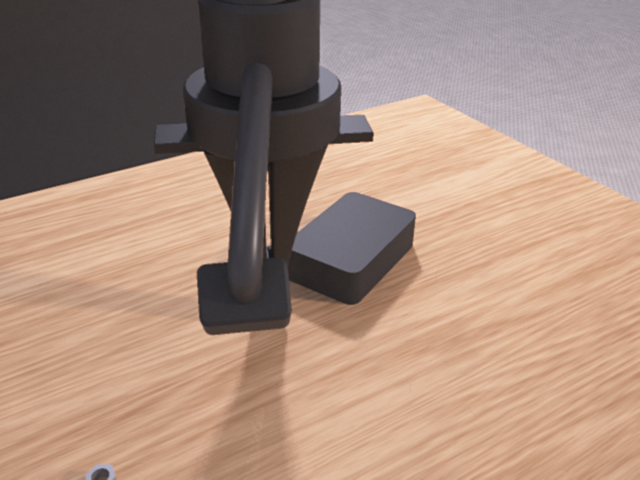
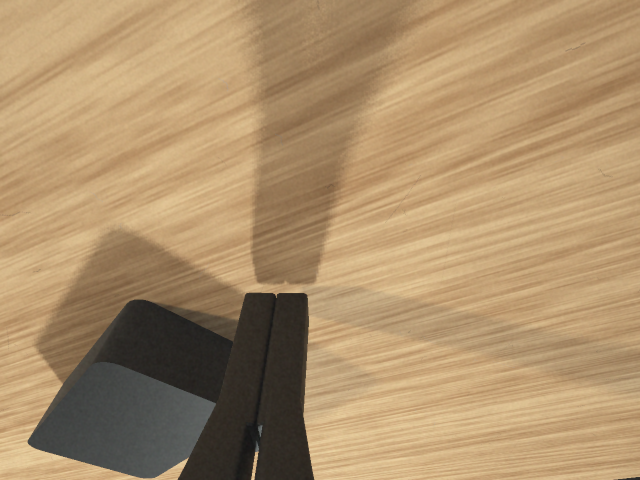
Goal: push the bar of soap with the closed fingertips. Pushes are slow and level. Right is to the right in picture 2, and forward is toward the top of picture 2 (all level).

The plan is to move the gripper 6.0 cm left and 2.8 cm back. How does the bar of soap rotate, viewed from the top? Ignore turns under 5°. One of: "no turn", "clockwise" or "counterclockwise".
counterclockwise

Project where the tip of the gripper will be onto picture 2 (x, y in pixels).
(132, 353)

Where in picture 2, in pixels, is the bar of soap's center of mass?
(143, 400)

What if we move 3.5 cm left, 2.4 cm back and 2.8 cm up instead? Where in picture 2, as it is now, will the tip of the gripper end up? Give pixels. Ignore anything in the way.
(167, 420)
